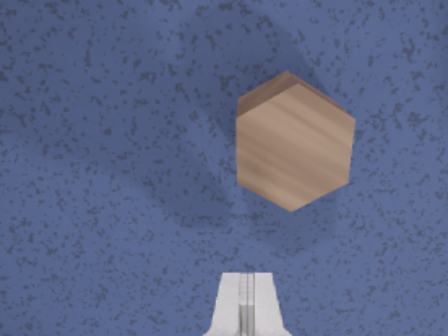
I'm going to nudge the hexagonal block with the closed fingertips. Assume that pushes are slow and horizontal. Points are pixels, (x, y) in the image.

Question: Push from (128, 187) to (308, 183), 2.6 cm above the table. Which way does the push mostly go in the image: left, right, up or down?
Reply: right

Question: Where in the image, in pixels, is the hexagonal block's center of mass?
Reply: (288, 137)

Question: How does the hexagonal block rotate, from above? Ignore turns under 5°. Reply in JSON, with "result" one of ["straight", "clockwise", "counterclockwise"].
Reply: {"result": "counterclockwise"}
